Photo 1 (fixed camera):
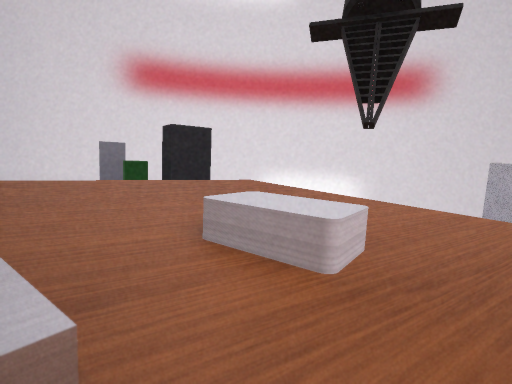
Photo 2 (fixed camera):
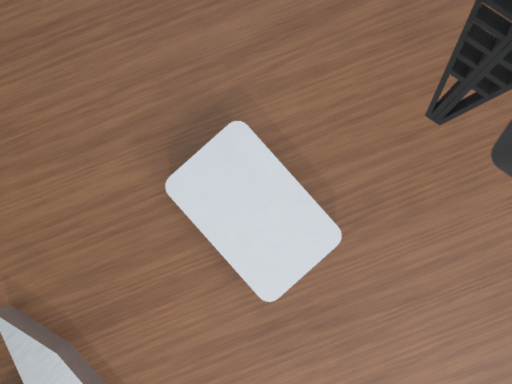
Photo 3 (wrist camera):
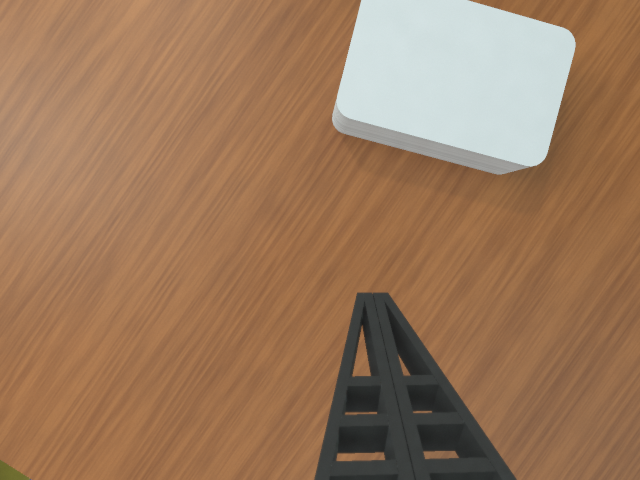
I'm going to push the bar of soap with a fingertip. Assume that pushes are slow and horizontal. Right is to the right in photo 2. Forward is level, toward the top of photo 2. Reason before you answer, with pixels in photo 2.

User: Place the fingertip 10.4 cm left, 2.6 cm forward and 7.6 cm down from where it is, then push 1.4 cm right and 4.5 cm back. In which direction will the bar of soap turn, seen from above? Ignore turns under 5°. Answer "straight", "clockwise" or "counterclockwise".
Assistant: Center of mass: [253, 210]
Path: [217, 89] to [241, 166]
Looking along the push, its line passes 0.1 cm left of the center of mass.
That leaves almost no lever to turn it.
Answer: straight
